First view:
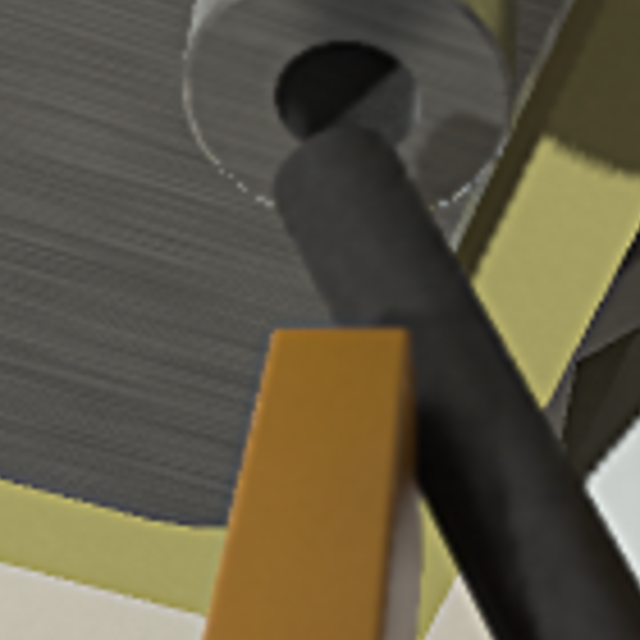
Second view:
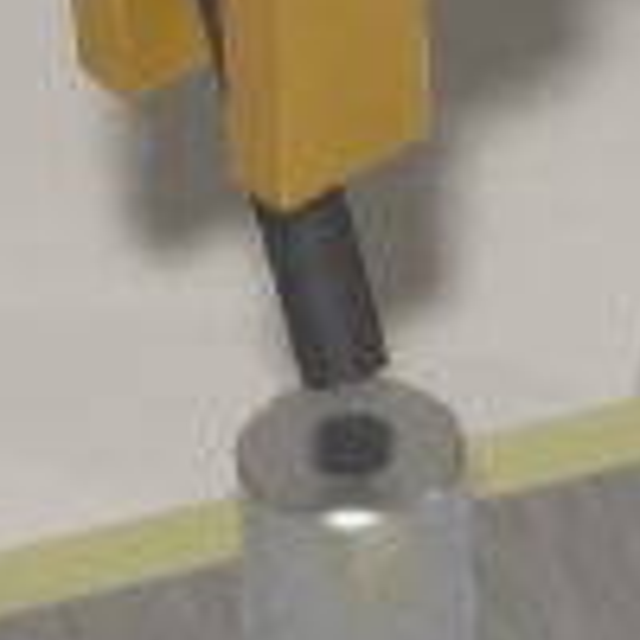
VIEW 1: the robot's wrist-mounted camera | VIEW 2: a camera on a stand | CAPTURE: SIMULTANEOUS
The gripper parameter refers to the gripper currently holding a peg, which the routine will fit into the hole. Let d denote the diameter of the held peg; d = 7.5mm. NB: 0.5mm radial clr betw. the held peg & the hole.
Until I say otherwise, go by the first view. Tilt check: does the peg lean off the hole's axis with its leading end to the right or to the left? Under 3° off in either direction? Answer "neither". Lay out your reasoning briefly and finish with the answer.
Leading end at (336, 180)
30 mm back along its center line: (534, 551)
If it were straight, that would be at (289, 571)
The difference has a component of 242.2 px to the right
At about 20.8 px/mm, that's 242.2 / 20.8 = 11.6 mm
Its rear end leans asin(11.6 / 30) = 23° that way, so its leading end points to the left
=> left
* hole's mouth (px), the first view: (348, 100)
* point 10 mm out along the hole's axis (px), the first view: (335, 209)
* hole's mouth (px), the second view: (350, 445)
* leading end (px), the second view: (345, 371)
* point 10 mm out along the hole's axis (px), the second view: (346, 347)
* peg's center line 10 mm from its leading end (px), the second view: (314, 257)
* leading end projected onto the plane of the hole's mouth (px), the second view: (349, 446)
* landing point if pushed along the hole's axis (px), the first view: (346, 97)

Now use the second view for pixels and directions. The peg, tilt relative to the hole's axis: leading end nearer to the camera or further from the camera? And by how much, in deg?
20° nearer

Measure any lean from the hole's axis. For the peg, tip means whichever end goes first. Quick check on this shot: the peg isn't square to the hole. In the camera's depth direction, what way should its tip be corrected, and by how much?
Away from the camera, 20°
